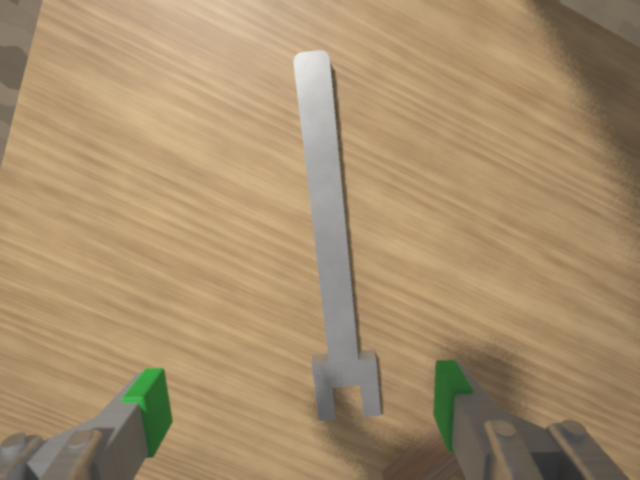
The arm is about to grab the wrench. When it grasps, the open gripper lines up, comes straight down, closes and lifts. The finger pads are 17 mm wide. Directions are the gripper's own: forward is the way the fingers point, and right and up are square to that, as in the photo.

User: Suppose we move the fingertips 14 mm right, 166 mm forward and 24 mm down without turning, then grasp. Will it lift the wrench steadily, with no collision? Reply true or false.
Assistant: true

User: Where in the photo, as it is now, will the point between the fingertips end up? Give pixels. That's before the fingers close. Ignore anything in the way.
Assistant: (334, 276)

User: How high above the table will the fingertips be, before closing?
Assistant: 5 mm
